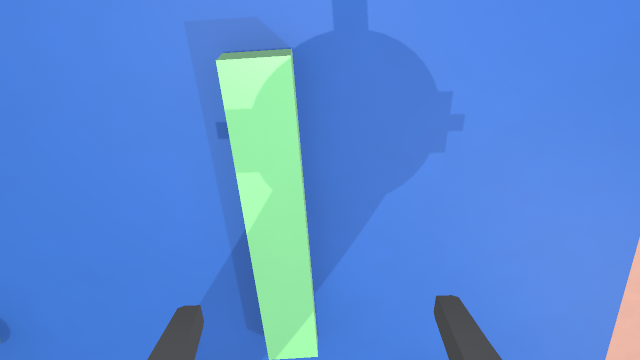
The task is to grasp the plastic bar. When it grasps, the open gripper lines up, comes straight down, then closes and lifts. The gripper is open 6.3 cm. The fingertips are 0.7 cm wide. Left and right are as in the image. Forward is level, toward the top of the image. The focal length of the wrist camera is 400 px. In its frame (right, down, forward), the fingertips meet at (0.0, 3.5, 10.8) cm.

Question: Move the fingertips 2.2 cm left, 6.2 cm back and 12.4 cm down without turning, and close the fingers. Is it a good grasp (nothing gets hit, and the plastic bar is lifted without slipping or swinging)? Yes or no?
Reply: Yes

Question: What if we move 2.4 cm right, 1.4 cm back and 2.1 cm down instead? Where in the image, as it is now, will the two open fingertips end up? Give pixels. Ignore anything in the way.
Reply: (295, 293) and (483, 285)

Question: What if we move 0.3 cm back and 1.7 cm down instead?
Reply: (215, 277) and (418, 269)

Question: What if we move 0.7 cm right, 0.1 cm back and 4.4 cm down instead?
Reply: (249, 223) and (419, 217)

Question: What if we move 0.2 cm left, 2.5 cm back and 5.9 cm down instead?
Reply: (236, 249) and (383, 244)
